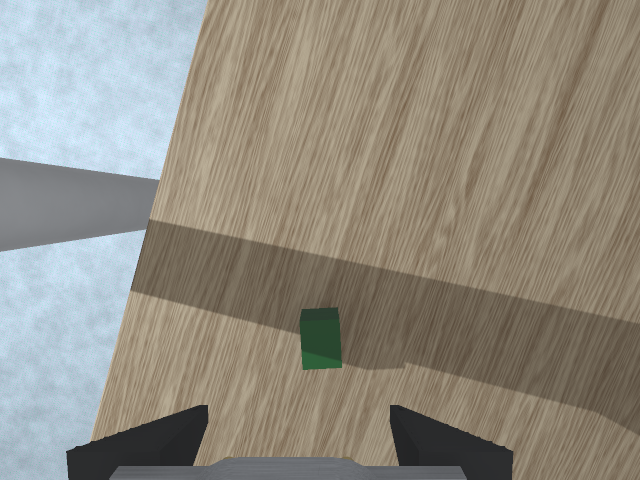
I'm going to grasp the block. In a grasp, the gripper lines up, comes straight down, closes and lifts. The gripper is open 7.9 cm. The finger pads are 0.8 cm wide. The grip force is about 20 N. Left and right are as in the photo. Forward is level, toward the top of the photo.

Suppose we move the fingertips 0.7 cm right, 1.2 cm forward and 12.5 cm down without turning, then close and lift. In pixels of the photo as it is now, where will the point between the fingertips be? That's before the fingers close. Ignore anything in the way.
(317, 305)

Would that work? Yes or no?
Yes
